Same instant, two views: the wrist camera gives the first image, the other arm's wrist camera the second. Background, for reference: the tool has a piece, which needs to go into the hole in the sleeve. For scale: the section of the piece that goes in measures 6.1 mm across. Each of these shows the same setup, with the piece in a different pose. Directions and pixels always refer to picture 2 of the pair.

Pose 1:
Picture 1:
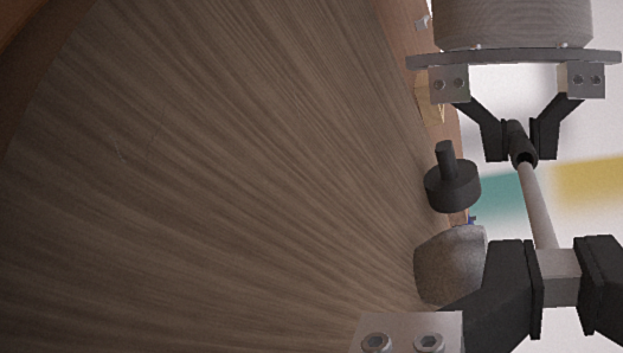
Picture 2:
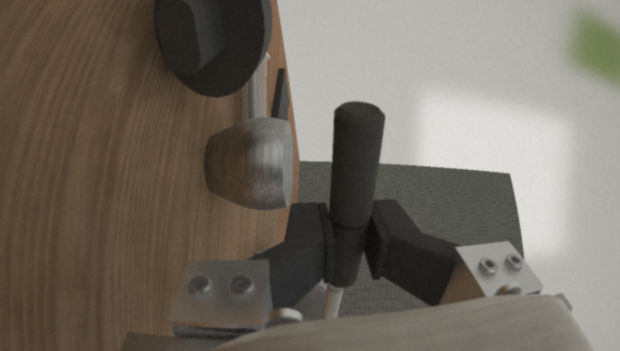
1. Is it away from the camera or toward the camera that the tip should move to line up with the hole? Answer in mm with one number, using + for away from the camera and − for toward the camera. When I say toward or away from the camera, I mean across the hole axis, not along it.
-0.5
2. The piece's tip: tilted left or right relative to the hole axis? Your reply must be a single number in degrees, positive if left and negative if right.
-1
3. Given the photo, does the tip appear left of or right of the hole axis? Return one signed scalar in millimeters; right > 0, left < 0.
-1.2
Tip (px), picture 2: [335, 285]
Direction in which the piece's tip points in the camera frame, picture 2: [-0.04, -0.74, -0.67]
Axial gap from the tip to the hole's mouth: 7.1 mm

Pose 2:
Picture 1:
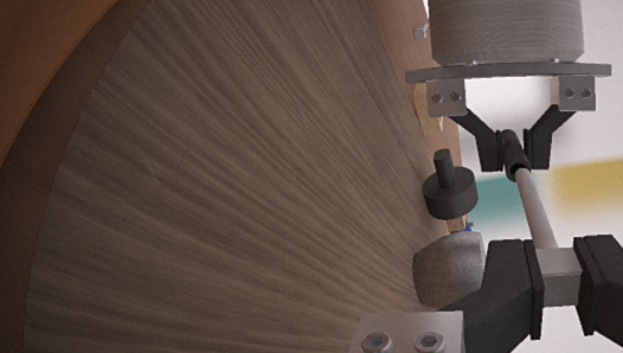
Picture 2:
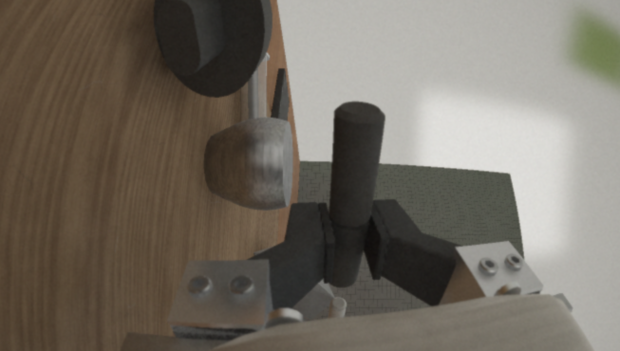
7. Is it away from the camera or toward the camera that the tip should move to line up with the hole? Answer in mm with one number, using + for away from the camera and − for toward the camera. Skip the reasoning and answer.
+3.0
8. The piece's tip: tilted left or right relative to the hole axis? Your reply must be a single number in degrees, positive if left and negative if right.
0
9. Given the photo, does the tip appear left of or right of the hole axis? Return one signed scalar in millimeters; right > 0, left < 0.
+0.9
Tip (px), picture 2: [338, 302]
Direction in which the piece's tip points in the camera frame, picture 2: [-0.05, -0.76, -0.64]
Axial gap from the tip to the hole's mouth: 13.2 mm

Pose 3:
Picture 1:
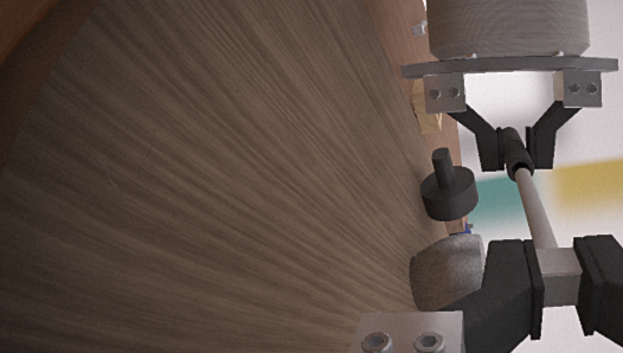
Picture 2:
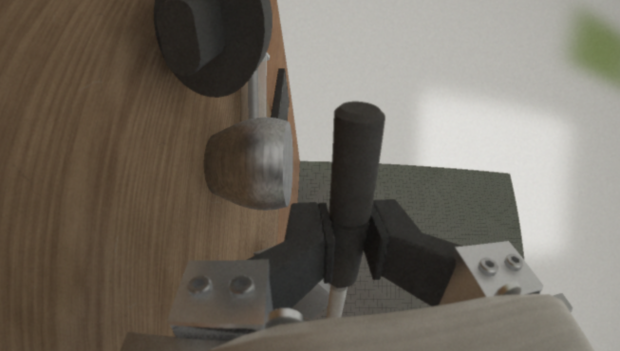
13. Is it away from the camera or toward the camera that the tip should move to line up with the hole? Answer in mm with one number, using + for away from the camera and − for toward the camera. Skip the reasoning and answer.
0.0
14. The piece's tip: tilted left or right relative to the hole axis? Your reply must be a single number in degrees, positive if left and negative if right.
0
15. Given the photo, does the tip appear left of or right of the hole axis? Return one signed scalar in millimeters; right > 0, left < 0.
0.0
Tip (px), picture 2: [339, 283]
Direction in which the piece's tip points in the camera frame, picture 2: [-0.05, -0.76, -0.64]
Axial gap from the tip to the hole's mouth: 5.1 mm

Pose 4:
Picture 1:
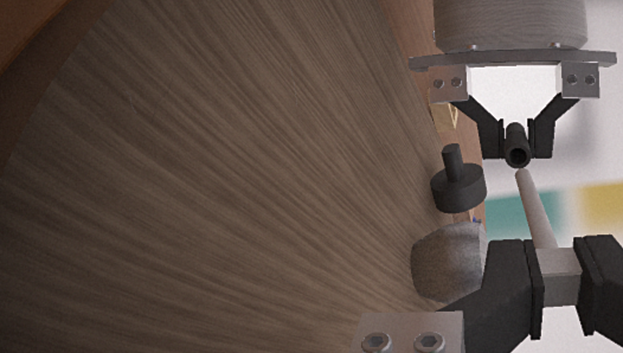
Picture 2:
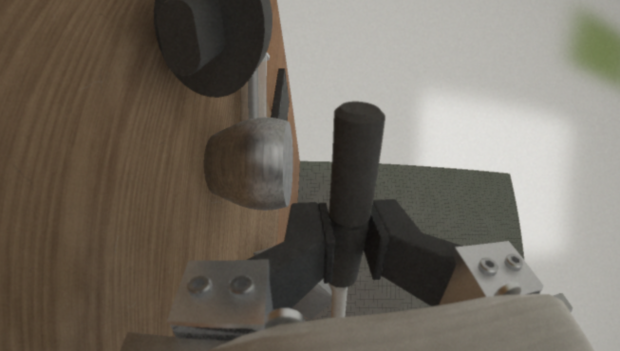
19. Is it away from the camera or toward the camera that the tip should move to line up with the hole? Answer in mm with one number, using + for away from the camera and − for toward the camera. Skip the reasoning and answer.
-4.7
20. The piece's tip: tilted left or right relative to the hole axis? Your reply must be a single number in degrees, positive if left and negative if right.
+4
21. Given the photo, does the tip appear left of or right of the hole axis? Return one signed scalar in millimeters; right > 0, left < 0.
+0.1
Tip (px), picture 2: [339, 283]
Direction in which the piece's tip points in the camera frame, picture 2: [-0.13, -0.73, -0.68]
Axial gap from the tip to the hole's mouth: 11.7 mm

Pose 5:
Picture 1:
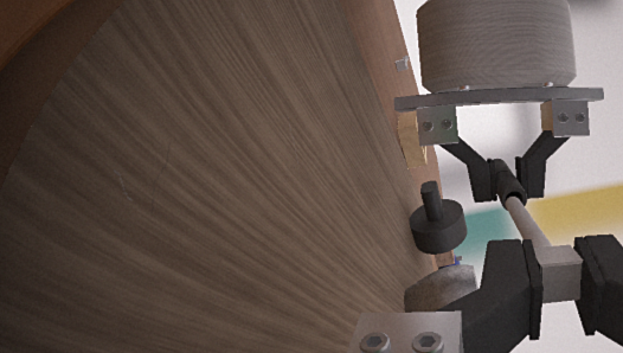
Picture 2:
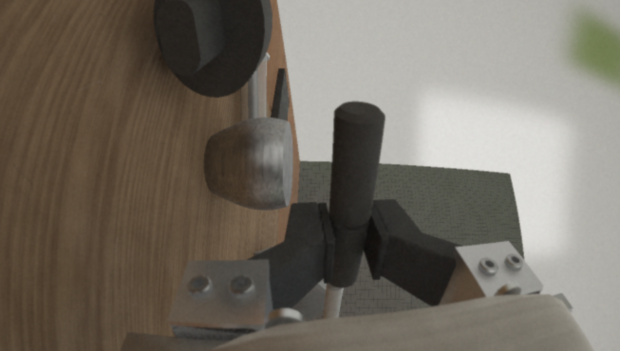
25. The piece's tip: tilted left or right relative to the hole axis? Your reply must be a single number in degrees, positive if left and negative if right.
+1
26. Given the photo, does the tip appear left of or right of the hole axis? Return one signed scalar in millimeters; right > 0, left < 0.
-1.4
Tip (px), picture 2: [335, 282]
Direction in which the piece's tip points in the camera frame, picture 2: [-0.04, -0.82, -0.57]
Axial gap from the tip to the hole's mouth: 4.5 mm

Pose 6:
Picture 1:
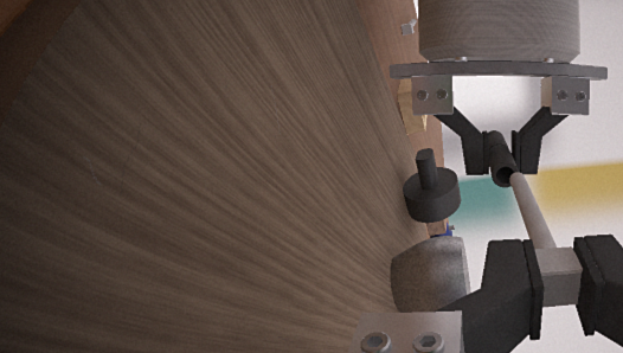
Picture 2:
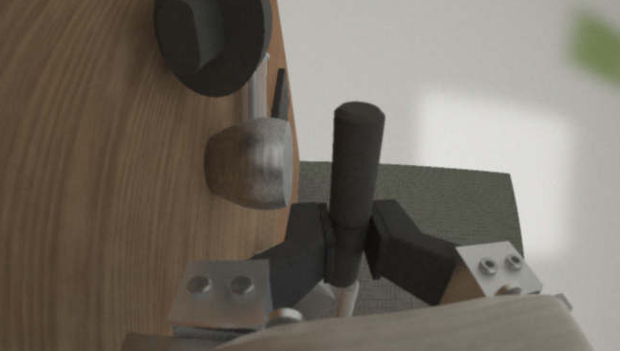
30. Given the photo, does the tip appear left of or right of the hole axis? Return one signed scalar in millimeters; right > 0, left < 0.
+4.0
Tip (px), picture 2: [350, 283]
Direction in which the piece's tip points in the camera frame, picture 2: [-0.04, -0.78, -0.62]
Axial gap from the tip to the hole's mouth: 5.0 mm
